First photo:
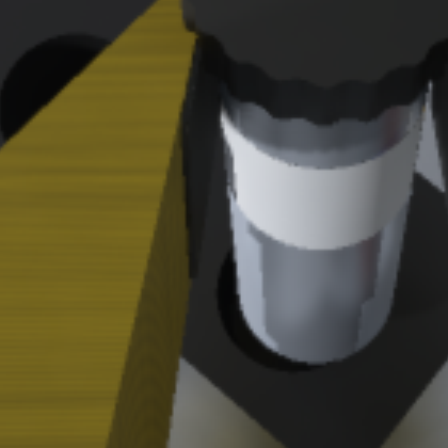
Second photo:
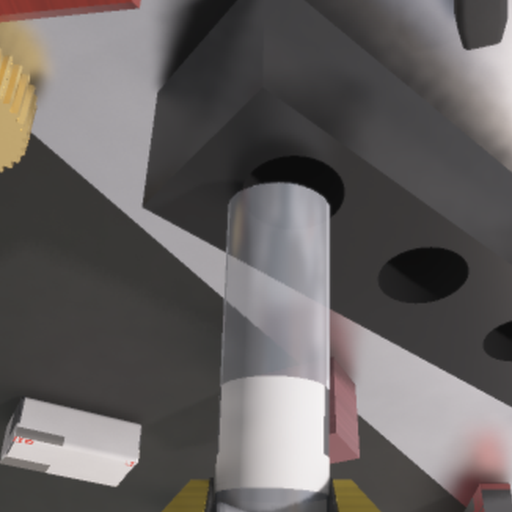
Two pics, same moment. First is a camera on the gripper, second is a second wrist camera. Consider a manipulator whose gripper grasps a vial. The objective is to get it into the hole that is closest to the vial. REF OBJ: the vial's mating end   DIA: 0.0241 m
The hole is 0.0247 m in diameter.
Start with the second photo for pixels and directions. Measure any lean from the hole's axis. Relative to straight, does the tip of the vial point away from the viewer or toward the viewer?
toward
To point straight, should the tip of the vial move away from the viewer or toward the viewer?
away
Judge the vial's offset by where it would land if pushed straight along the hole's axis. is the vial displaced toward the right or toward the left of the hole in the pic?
toward the left
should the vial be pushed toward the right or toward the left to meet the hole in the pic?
toward the right
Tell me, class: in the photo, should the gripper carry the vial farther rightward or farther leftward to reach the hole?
It should carry it farther rightward.
